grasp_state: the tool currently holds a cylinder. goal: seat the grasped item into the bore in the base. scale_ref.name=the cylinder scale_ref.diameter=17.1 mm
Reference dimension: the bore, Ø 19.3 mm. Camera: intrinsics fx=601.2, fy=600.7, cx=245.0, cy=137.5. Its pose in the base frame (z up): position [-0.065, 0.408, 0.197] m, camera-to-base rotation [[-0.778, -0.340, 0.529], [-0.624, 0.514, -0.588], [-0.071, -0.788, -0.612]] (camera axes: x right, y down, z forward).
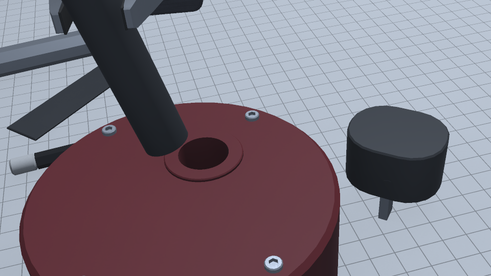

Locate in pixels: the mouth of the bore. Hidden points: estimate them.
(203, 152)
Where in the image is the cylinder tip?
(166, 141)
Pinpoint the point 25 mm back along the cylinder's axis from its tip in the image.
(137, 86)
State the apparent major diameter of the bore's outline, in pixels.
51
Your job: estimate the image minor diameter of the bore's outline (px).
32
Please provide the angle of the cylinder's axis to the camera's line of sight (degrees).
59
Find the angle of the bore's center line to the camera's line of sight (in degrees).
51
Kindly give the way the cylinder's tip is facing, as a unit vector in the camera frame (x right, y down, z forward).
[0.32, 0.76, 0.56]
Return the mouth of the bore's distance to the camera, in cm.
22.8 cm
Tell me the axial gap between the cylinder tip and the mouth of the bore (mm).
8
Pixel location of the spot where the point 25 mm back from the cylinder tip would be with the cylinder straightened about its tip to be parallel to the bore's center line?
(155, 84)
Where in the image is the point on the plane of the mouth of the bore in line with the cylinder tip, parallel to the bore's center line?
(169, 156)
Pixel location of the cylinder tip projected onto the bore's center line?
(201, 137)
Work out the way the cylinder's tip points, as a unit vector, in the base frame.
[-0.21, -0.14, -0.97]
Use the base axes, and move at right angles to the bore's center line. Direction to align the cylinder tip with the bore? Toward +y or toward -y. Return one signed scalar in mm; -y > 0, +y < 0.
+9
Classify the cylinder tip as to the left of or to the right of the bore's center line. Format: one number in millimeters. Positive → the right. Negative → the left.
-13
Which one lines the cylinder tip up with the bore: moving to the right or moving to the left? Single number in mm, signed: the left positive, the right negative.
-13
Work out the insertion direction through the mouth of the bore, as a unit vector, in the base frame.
[0.00, 0.00, -1.00]
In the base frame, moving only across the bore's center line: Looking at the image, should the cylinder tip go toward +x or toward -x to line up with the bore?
-x
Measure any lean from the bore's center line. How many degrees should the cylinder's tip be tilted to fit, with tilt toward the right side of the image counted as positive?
-14°
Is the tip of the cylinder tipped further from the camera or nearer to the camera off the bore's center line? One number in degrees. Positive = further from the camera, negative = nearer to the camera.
-4
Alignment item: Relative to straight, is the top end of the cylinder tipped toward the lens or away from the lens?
The top end is tipped 4° away from the lens.
